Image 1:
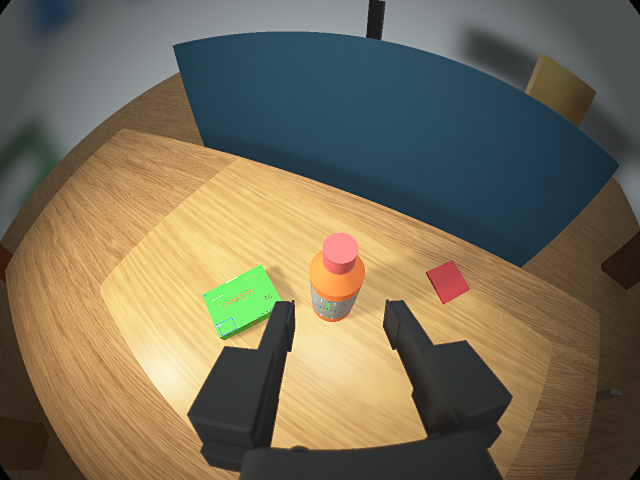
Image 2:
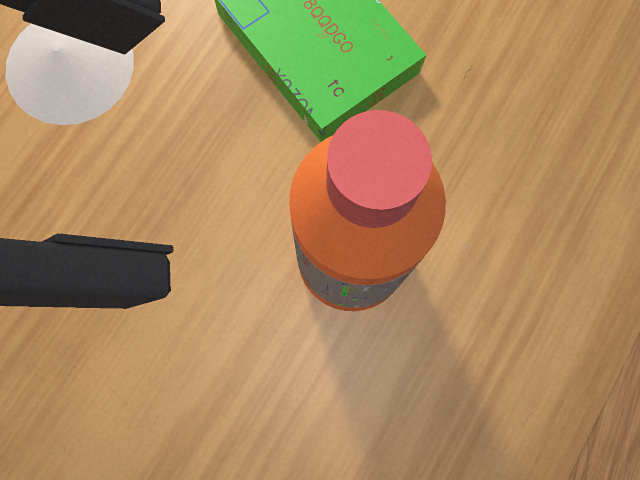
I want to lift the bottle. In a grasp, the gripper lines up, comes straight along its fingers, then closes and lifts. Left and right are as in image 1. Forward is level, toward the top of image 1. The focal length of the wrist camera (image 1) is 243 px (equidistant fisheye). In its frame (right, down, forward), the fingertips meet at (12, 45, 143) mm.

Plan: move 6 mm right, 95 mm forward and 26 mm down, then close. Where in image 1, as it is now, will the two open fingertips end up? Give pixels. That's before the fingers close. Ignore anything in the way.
(309, 217) and (370, 217)

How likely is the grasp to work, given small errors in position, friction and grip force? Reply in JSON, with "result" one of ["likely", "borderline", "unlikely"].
{"result": "unlikely"}
